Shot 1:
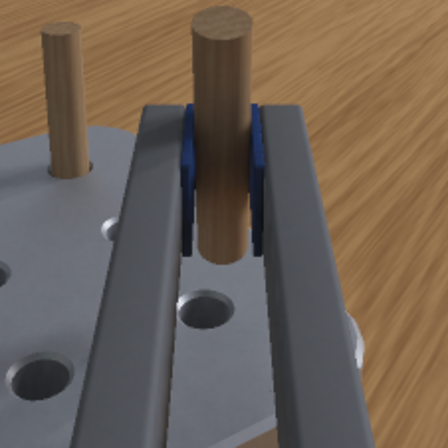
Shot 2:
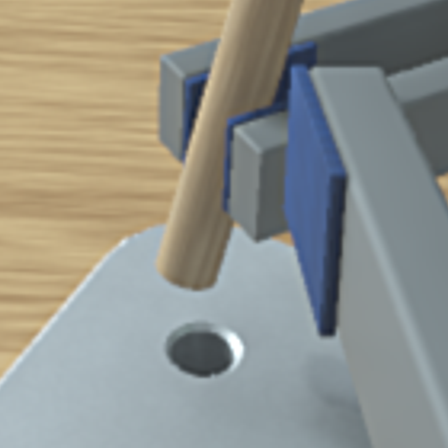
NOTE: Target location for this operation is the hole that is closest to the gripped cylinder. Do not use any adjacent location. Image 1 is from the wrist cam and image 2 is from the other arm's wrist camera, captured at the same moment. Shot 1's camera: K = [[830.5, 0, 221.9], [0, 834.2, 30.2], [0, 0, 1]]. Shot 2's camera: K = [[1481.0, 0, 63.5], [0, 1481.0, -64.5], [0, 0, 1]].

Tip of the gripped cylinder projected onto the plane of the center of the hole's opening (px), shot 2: (183, 337)
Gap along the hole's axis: 8.4 mm
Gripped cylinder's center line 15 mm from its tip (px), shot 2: (226, 136)
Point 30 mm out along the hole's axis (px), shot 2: (215, 93)
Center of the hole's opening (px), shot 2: (203, 349)
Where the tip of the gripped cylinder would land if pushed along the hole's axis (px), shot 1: (222, 304)

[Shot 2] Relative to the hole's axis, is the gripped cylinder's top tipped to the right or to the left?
Right

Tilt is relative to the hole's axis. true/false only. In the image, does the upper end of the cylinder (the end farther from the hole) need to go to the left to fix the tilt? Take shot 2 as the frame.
true
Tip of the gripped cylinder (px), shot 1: (222, 244)
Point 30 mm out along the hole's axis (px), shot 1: (202, 80)

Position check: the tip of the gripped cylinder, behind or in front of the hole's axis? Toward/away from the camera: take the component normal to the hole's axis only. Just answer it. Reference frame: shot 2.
Behind

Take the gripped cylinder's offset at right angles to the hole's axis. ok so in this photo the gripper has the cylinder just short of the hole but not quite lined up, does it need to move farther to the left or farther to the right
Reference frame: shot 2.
farther to the right

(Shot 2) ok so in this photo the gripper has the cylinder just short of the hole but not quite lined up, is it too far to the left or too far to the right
too far to the left

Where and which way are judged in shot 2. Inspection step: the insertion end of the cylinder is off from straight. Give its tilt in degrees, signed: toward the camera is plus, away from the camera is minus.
8°

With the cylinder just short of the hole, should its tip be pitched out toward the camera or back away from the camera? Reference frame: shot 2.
Back away from the camera
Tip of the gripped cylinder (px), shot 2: (186, 271)
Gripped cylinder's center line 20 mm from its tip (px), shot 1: (222, 115)
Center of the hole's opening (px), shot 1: (204, 308)

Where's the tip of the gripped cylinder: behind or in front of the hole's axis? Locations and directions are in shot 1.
Behind

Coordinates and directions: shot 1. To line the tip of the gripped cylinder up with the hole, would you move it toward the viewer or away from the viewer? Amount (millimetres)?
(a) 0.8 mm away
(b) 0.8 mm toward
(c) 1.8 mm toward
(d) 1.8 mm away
b
